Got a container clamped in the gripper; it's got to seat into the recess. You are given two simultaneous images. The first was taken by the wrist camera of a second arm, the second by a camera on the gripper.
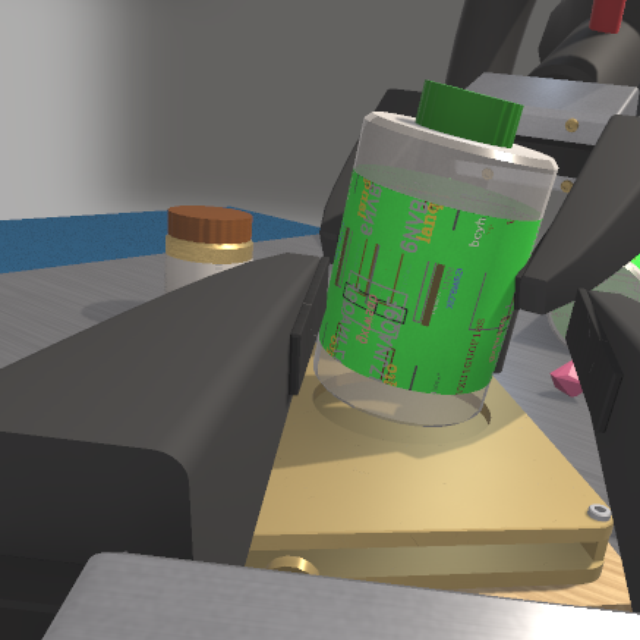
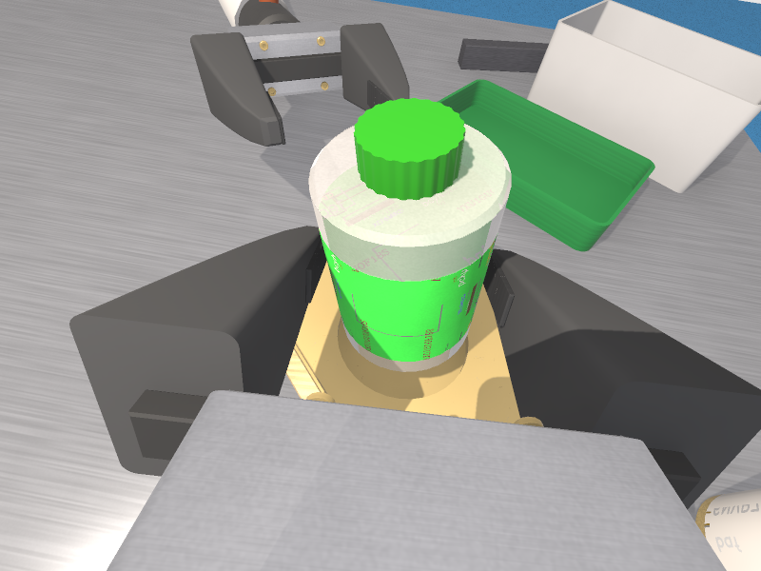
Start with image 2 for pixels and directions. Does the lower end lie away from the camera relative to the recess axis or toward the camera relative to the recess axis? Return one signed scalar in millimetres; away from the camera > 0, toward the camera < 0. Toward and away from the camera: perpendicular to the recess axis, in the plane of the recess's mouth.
5.8

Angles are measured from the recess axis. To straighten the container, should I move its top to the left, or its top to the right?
Top to the right

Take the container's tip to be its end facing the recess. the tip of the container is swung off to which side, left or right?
right
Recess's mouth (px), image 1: (402, 403)
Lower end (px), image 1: (397, 385)
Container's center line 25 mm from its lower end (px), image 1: (415, 317)
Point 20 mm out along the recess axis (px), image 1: (409, 349)
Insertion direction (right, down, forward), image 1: [-0.12, 0.94, 0.33]
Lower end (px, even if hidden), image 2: (406, 314)
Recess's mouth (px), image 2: (403, 334)
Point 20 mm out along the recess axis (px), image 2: (409, 312)
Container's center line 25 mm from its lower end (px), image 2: (406, 282)
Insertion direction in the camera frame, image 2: [-0.08, 0.57, 0.81]
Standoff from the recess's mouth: 8.6 mm
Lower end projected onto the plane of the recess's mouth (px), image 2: (403, 323)
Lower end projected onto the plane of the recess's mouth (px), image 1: (394, 408)

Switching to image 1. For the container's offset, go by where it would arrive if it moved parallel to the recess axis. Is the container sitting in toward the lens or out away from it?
in
